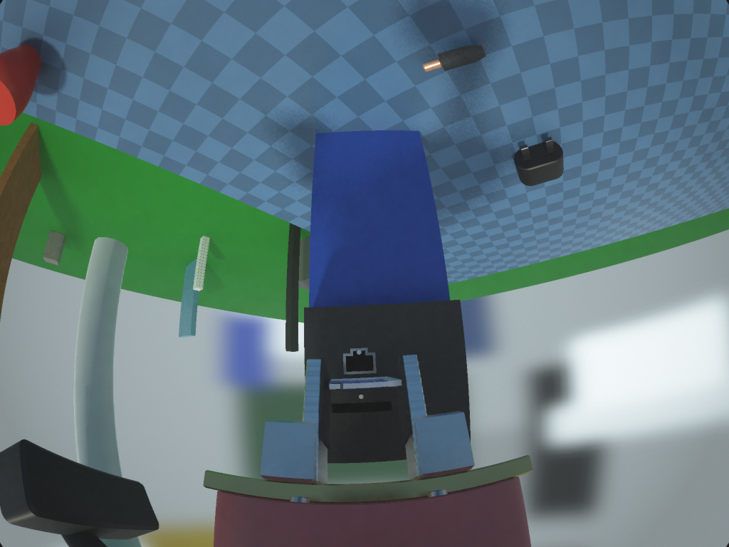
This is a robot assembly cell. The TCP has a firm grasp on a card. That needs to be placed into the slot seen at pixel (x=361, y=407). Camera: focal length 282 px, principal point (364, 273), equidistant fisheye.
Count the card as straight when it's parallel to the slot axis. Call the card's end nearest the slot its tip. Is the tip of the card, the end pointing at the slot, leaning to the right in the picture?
No

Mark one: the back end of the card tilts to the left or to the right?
right

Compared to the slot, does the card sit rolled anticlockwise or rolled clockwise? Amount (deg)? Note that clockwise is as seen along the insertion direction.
0°

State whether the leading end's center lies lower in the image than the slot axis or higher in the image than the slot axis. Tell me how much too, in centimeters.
Higher, 1.24 cm

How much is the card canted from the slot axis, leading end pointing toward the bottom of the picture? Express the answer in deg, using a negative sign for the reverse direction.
1
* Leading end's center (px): (359, 380)
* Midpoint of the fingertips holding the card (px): (362, 369)
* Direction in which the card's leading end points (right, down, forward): [-0.08, 0.32, 0.94]
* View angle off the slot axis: 9°
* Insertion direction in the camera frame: [0.00, 0.31, 0.95]

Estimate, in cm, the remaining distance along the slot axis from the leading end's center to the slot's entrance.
Hard to tell from nearly end-on: about 0.00 to 0.70 cm. A side view would help.
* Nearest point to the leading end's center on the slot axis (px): (361, 407)
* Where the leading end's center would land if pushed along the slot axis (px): (359, 380)
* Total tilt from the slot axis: 5°
